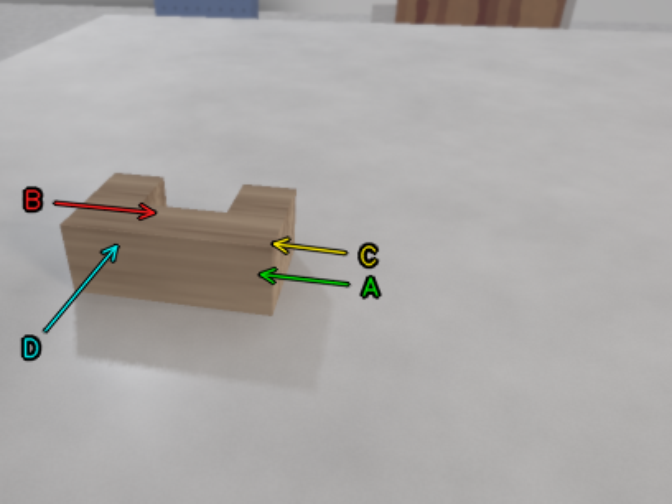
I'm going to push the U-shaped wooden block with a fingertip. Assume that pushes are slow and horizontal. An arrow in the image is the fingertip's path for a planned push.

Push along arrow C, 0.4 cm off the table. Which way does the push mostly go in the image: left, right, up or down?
left

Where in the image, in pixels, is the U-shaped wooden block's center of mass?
[184, 243]

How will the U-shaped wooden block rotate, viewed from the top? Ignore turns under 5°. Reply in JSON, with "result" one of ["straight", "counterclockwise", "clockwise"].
{"result": "counterclockwise"}
